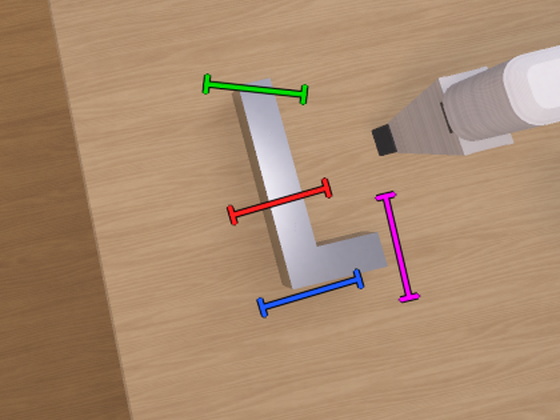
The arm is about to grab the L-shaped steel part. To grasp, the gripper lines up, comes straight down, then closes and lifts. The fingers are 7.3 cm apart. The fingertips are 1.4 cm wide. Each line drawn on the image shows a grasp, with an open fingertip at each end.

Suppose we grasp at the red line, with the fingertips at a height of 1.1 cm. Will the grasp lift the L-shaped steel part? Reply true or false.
true
